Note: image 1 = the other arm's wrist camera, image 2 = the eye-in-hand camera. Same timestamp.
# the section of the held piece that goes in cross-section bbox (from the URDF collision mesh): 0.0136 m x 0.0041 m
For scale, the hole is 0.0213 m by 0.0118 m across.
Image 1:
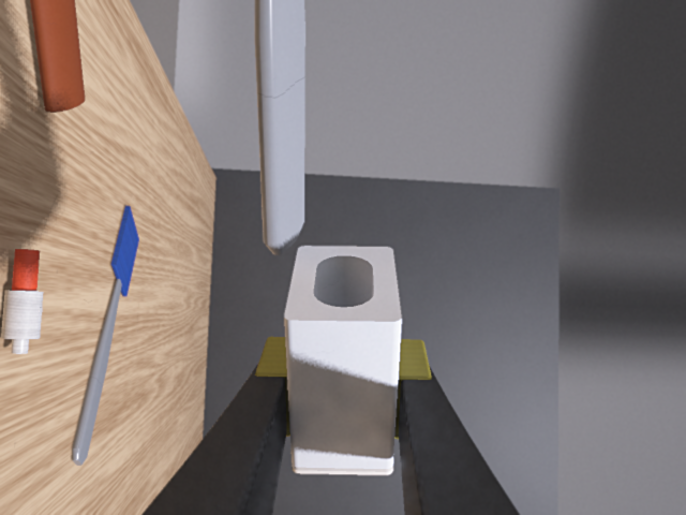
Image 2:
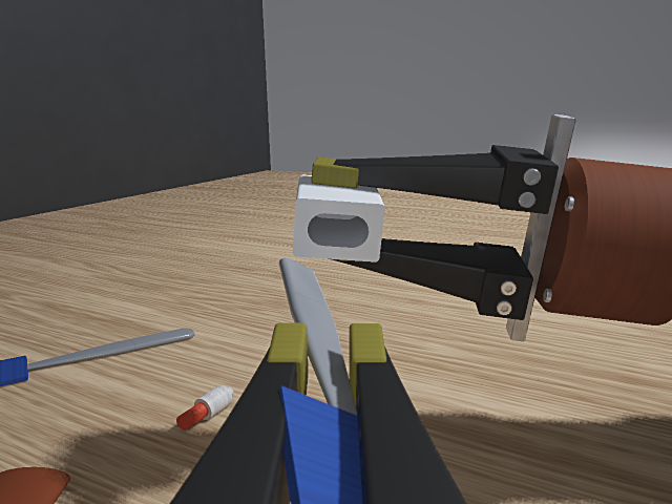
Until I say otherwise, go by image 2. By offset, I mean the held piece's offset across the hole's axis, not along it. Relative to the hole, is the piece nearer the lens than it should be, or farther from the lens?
Farther

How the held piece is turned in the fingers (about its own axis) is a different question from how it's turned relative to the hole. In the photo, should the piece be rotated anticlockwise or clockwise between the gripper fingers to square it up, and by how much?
It should be rotated 29° anticlockwise between the fingers.

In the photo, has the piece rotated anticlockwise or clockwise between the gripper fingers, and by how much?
It has rotated 29° clockwise between the fingers.

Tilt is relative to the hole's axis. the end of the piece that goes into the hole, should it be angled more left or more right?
right

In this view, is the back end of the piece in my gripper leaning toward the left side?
No

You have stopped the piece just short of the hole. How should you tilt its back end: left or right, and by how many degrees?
Left, 8°

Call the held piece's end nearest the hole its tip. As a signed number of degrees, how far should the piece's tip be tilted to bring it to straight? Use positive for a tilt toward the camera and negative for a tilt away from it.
+2°

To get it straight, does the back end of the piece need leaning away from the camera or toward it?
Away from the camera

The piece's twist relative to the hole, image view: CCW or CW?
CW

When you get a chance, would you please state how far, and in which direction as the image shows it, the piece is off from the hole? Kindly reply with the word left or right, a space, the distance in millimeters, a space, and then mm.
left 14.8 mm

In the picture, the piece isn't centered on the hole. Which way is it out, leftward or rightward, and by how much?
Leftward, 14.8 mm

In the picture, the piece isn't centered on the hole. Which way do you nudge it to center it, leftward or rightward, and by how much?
Rightward, 14.8 mm
